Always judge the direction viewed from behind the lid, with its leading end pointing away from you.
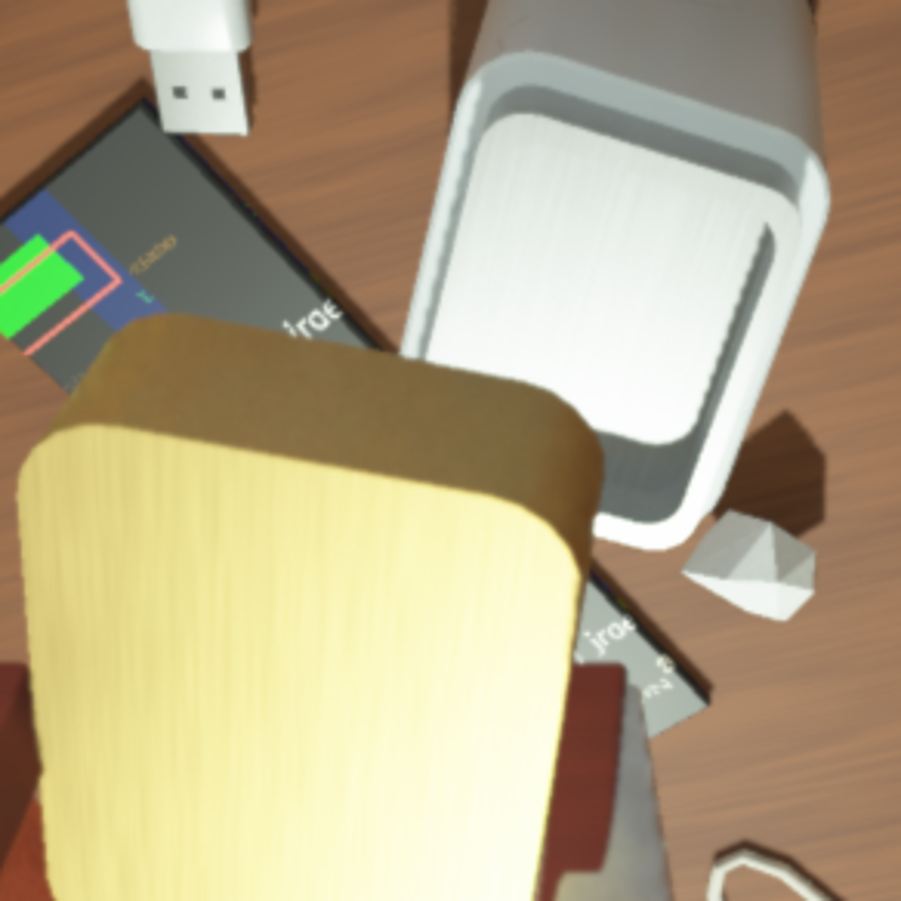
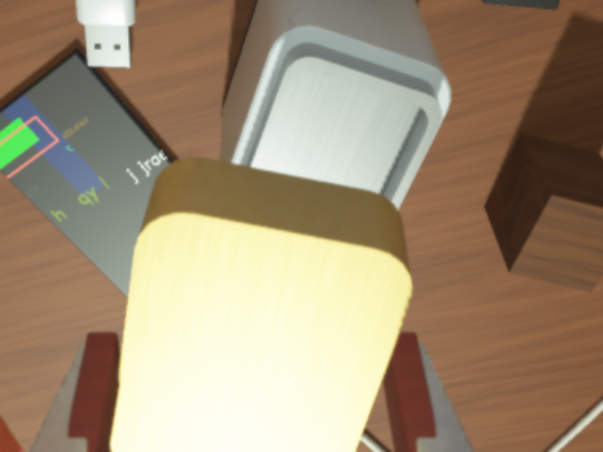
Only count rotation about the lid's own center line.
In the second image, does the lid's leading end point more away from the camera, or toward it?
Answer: away
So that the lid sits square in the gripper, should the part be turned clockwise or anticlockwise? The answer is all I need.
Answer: anticlockwise
